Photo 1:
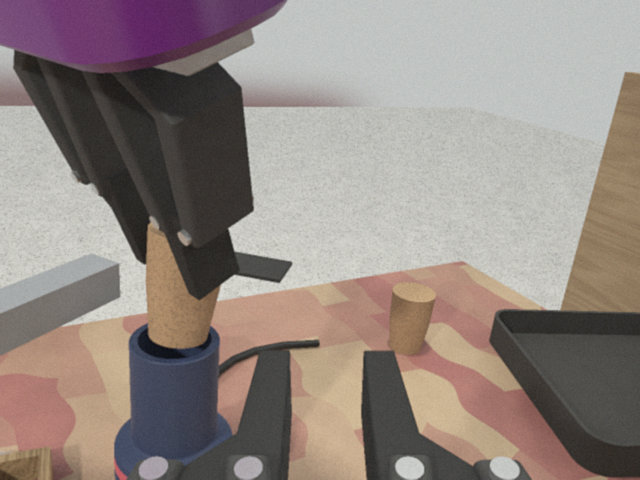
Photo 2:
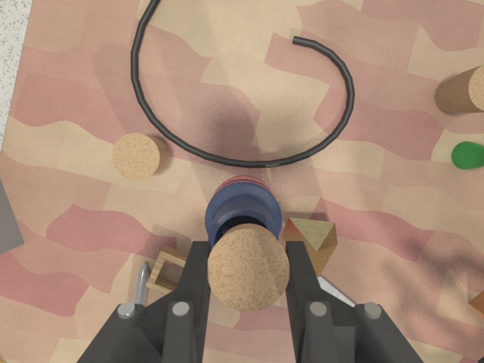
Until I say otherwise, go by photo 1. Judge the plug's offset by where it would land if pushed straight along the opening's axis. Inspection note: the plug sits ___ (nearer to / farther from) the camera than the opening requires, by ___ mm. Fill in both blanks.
Nearer to, 2.5 mm
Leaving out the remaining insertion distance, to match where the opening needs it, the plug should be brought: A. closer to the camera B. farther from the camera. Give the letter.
B
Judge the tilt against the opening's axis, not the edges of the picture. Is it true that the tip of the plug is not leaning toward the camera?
No
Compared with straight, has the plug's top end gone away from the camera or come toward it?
Away
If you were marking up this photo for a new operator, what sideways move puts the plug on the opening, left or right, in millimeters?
Left, 1.1 mm
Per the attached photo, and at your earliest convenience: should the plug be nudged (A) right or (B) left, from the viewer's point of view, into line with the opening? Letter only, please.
B
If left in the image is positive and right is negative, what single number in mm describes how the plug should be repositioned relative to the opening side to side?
+1.1 mm
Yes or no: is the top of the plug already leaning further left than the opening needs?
no
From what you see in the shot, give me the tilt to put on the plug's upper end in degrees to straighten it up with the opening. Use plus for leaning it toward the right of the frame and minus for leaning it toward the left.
-5°
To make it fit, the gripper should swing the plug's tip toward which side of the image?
Right
